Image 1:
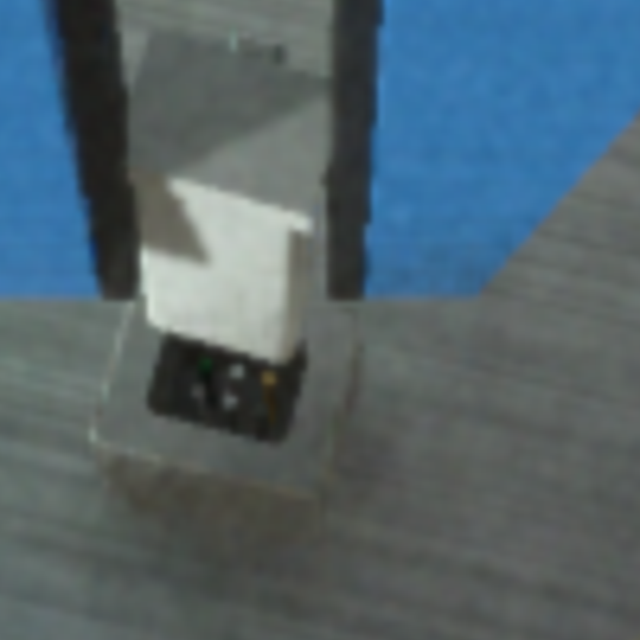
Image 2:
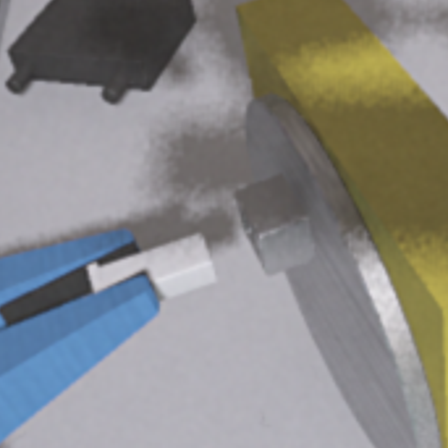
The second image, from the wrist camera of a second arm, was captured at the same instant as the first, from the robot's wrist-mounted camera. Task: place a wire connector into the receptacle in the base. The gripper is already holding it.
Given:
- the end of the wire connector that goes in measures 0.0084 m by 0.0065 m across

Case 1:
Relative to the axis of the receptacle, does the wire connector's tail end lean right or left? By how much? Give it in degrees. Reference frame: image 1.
1 degree right
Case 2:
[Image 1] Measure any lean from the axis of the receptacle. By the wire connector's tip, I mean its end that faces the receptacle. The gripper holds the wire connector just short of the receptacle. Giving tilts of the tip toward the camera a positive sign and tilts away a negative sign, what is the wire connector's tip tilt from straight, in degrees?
-2°
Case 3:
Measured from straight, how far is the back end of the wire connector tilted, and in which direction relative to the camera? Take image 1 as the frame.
2°, toward the camera
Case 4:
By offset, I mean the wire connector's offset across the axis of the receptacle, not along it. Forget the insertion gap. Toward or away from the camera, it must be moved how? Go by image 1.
Toward the camera
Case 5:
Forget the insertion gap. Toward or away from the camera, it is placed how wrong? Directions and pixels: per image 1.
Too far away from the camera
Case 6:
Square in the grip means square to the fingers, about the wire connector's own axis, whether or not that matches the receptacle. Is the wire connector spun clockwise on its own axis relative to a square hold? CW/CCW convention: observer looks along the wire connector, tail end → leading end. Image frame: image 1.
Yes
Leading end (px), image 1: (233, 293)
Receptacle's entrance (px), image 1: (228, 376)
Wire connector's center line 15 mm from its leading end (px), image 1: (232, 192)
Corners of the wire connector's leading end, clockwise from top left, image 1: (179, 221), (320, 262), (287, 366), (145, 325)
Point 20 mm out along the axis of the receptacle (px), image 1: (219, 245)
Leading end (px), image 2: (209, 256)
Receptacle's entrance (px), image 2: (250, 234)
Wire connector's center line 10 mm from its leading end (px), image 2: (162, 273)
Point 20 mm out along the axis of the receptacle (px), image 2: (156, 271)
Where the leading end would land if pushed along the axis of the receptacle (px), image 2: (251, 240)
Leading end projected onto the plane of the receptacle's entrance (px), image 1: (236, 349)
